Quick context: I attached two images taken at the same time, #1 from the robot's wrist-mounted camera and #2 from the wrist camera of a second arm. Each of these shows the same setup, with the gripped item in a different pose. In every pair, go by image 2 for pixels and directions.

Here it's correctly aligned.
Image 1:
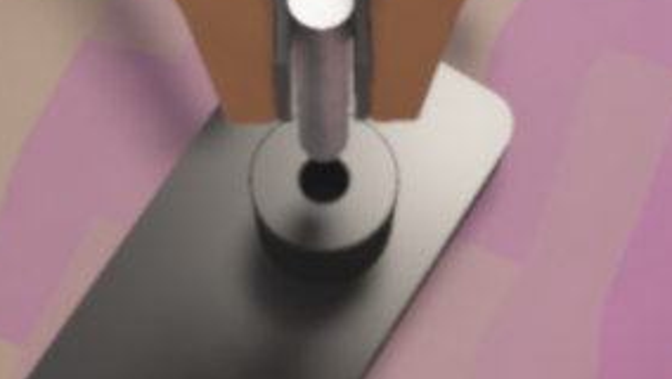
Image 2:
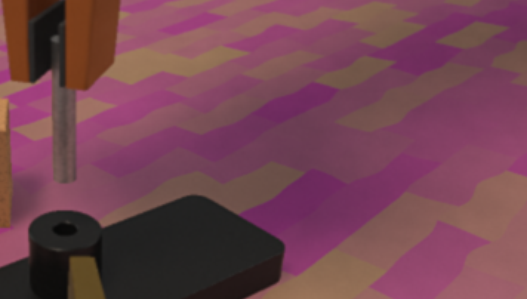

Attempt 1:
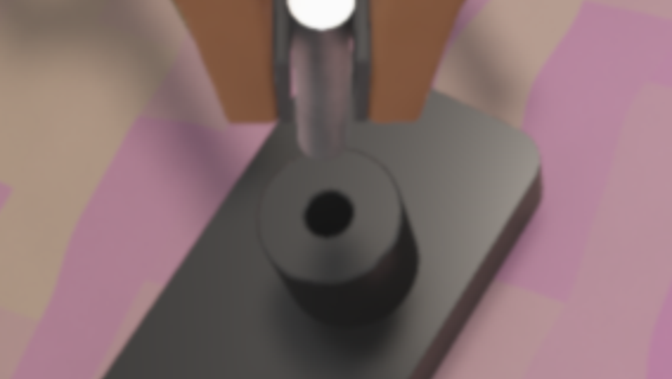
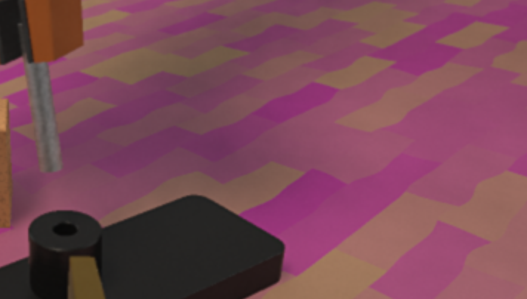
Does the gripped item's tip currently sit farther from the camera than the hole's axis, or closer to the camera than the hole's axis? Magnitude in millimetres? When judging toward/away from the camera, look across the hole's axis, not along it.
Closer, 0.4 mm
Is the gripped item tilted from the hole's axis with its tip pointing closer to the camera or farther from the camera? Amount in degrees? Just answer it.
Closer, 10 degrees
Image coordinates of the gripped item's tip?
x=51, y=168
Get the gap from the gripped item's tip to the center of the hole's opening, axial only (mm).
19.9 mm

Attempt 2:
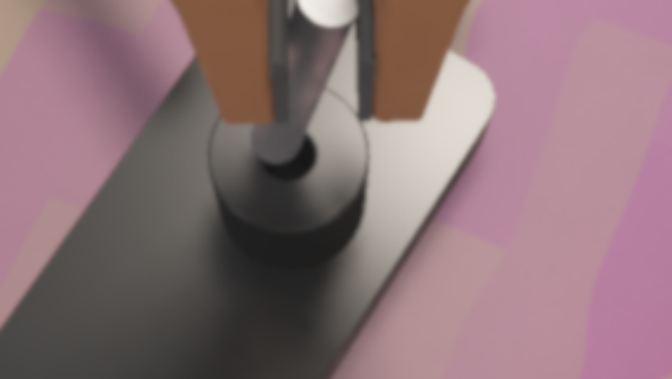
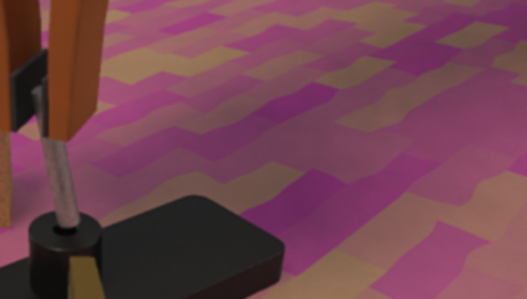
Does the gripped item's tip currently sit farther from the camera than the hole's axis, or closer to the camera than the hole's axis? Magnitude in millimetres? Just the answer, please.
Closer, 1.3 mm
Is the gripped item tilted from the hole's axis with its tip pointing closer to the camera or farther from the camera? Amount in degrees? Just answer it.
Closer, 3 degrees
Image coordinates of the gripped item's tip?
x=69, y=221
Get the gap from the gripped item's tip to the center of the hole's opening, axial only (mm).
3.3 mm
